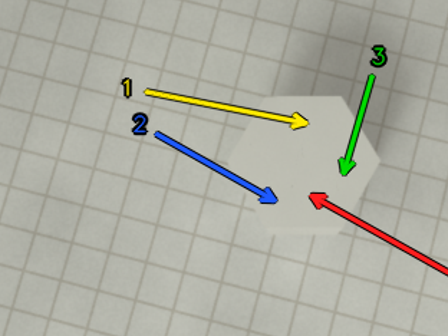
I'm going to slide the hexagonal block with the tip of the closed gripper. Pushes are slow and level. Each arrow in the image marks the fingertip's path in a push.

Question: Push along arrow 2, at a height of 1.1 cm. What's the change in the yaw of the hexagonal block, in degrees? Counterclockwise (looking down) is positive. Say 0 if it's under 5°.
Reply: 30
